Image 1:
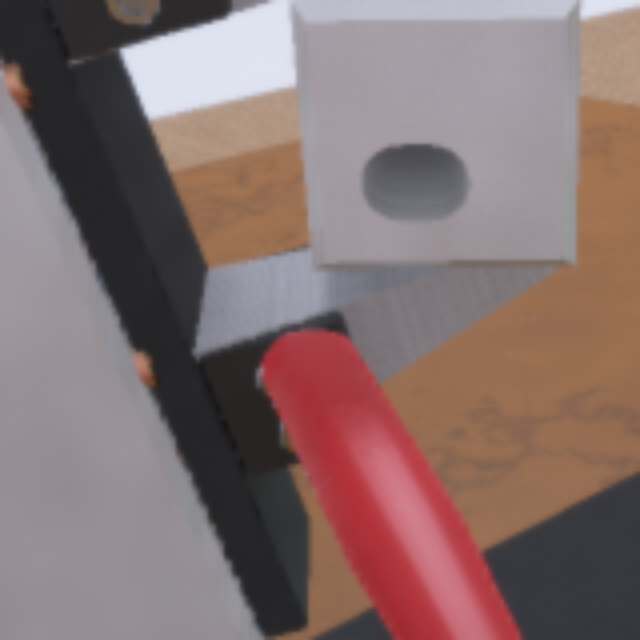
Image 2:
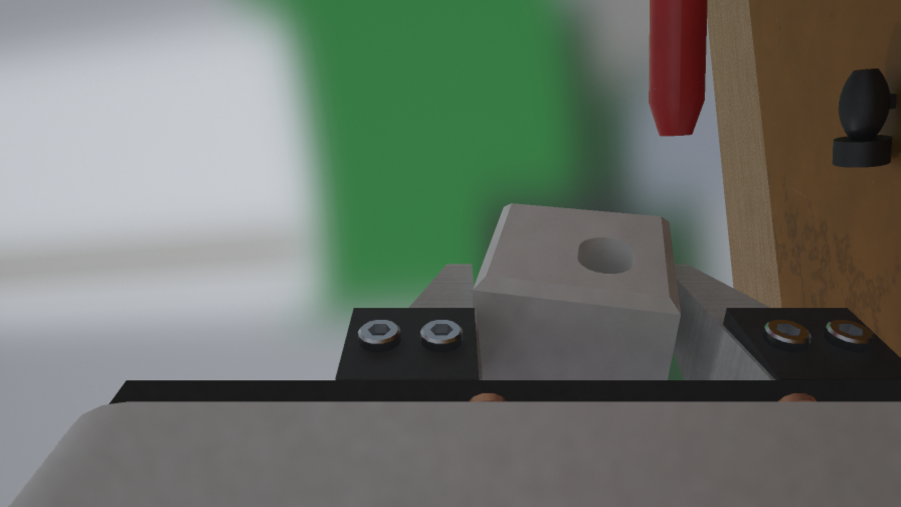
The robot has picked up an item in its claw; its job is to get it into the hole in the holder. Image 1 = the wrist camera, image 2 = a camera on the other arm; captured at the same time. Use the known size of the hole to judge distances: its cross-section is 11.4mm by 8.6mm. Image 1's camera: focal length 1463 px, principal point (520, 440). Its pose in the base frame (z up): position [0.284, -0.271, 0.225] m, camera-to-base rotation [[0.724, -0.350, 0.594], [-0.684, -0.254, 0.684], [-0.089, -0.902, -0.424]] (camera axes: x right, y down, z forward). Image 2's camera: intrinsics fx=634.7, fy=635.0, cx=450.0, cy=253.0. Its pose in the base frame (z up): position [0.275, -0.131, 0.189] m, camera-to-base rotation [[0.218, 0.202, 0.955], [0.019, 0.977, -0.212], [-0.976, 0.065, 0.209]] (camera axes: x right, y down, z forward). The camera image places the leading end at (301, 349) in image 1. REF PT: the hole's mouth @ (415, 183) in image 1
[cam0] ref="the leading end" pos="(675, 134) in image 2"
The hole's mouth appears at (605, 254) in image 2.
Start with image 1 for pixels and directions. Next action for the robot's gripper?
Swing the item's tail end 16° left and 9° farther from the camera, pivoting on its leading end. Shift the item 9.3 mm right and 7.7 mm closer to the camera. Then push it straight in.
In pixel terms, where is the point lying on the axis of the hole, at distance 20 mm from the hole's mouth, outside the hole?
(411, 269)
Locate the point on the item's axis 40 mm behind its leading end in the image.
(416, 559)
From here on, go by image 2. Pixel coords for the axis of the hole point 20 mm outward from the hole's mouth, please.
(620, 133)
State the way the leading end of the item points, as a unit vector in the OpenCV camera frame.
[0.06, 0.98, 0.21]
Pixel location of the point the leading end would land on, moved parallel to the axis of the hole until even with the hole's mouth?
(648, 295)
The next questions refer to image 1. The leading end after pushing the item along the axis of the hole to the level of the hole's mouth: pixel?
(320, 238)
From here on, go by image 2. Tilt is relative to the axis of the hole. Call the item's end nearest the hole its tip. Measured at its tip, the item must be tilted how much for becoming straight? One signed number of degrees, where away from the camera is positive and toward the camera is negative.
+17°
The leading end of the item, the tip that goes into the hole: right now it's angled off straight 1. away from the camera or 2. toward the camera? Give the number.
2
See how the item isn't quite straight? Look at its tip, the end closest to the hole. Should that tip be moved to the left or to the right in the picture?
Left
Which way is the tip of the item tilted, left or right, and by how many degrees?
Right, 8 degrees
